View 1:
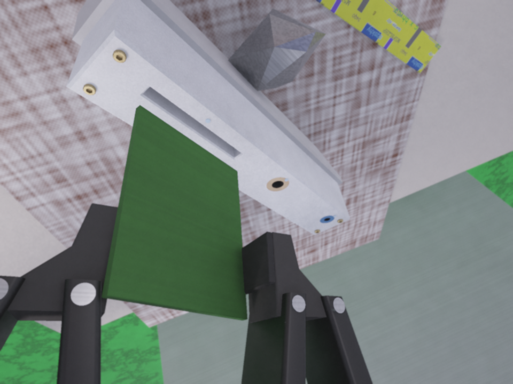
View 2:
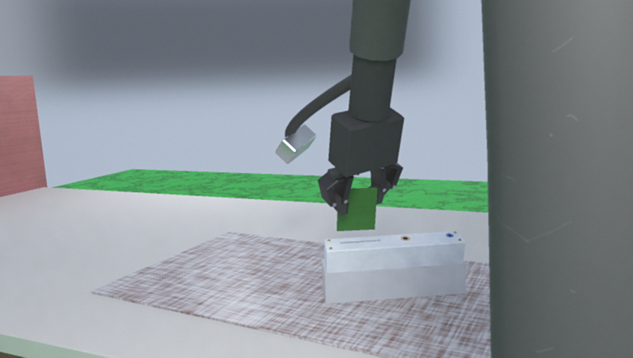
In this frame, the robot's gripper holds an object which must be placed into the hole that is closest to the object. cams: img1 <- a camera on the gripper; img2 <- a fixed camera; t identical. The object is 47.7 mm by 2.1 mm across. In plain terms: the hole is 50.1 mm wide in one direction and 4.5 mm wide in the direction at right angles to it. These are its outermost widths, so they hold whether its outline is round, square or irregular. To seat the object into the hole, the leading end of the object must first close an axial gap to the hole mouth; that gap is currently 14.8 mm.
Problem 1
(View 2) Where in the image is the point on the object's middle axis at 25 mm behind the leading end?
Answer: (356, 213)

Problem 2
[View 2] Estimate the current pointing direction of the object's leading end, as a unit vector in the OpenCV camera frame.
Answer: [0.00, 0.88, 0.48]

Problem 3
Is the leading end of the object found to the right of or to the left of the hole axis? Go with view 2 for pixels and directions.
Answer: Left

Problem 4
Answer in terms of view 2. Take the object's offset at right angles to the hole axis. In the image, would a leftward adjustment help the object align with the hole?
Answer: No

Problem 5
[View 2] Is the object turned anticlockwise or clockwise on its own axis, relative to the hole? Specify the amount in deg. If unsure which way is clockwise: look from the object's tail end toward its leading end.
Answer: 1.2° clockwise

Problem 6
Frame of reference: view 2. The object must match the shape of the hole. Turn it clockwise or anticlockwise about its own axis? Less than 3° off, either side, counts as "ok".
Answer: ok

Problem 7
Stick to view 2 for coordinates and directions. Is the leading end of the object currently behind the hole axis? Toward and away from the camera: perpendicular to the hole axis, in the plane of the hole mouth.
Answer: Yes

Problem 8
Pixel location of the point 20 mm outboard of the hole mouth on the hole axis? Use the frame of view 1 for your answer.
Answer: (199, 164)

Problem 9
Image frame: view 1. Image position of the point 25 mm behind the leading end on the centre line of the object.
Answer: (192, 201)

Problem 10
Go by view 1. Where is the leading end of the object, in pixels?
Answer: (193, 143)

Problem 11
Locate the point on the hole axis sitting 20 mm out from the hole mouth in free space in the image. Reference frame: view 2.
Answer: (360, 227)

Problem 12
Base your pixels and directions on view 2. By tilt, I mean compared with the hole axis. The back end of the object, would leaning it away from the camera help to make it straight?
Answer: Yes

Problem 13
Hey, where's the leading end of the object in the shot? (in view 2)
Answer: (355, 230)

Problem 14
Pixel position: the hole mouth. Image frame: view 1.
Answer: (198, 128)

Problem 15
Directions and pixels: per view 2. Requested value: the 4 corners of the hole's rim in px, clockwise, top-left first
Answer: (340, 241), (379, 239), (380, 240), (340, 243)

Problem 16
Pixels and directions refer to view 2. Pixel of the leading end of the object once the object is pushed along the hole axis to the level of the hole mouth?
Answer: (355, 240)

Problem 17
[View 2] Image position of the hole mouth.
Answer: (360, 241)

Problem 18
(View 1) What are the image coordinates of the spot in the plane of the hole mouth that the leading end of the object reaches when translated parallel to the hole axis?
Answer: (193, 117)

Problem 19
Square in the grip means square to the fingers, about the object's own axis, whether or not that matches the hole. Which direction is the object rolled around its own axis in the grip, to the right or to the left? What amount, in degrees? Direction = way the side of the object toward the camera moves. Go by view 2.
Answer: 24.7° left

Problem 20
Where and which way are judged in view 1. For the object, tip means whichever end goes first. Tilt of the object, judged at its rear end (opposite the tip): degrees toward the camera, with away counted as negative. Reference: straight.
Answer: -2.9°

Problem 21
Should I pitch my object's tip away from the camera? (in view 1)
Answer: Yes.
